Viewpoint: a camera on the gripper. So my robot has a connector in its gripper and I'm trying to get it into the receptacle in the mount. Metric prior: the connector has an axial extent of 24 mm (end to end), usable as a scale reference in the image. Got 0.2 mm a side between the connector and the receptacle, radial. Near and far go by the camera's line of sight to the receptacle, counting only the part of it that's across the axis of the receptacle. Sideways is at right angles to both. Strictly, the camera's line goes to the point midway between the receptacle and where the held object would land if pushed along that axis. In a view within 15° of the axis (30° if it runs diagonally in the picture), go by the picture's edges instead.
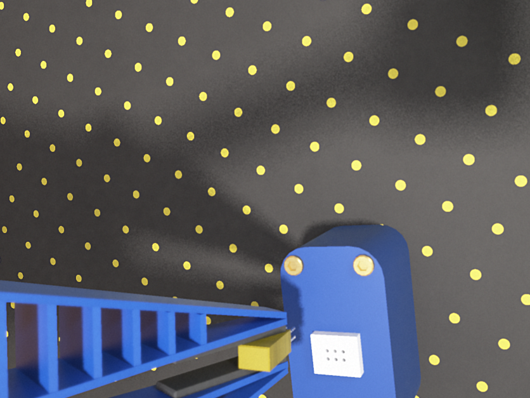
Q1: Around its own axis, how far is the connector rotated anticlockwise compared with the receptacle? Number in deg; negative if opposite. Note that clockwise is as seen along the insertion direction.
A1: -3
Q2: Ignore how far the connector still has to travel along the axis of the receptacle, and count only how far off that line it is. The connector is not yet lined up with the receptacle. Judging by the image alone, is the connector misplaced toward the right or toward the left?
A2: Toward the left
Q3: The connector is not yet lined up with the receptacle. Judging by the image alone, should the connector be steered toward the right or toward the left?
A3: Toward the right
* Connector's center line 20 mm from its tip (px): (259, 353)
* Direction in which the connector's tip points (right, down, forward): [0.34, 0.00, 0.94]
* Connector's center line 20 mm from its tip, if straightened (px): (254, 359)
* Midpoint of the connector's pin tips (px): (285, 331)
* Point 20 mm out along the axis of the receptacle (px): (310, 385)
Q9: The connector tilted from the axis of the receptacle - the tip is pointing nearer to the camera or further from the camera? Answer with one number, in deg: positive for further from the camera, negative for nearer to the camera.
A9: 7
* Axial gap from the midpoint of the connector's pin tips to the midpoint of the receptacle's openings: 0.88 cm
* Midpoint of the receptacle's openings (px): (335, 355)
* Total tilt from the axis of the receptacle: 7°
